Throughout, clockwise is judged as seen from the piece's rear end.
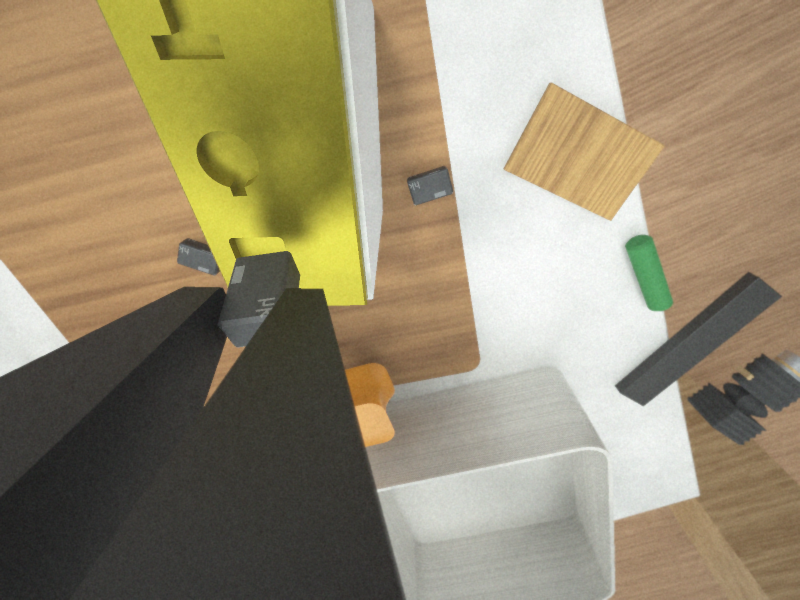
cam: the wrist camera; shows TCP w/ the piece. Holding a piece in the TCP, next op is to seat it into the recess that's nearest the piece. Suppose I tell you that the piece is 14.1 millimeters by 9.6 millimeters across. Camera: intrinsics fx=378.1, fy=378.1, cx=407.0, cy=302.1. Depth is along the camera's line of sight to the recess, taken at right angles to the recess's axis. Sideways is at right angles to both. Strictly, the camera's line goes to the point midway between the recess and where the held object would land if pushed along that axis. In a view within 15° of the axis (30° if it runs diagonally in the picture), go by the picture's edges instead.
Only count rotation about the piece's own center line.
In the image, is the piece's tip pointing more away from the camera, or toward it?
away

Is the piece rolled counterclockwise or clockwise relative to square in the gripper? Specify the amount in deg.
5° counterclockwise

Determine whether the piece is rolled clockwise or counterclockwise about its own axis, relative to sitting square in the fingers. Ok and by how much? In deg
5° counterclockwise
